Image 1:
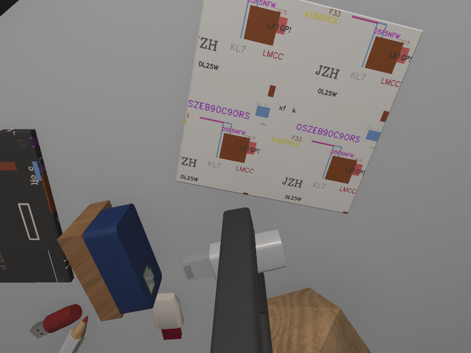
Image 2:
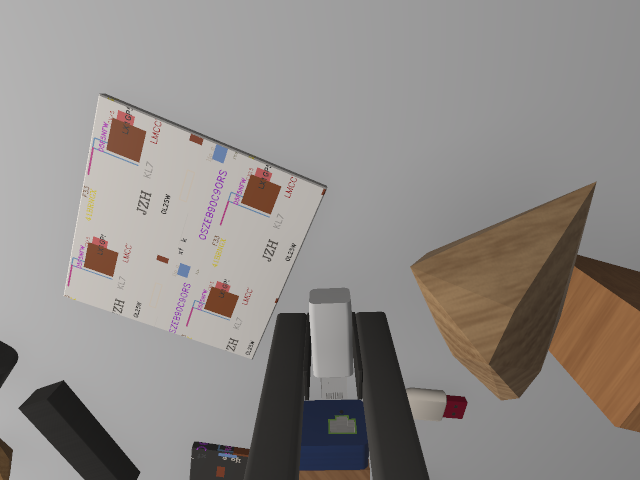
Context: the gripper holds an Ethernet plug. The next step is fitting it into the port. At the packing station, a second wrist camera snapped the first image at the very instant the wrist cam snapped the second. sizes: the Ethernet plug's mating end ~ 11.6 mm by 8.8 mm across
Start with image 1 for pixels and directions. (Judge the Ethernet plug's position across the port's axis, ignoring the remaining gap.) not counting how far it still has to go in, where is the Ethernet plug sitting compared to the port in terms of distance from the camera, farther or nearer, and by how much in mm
nearer, 2.8 mm

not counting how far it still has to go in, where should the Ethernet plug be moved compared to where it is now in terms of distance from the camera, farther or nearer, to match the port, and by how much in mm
farther, 2.8 mm

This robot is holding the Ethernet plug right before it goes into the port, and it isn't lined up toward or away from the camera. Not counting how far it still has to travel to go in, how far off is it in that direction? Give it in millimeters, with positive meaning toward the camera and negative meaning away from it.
+2.8 mm

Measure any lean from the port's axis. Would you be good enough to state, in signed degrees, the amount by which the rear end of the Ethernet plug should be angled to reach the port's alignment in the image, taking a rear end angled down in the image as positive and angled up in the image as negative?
+2°

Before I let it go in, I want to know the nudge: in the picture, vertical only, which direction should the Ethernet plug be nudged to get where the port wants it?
Down

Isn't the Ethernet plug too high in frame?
Yes
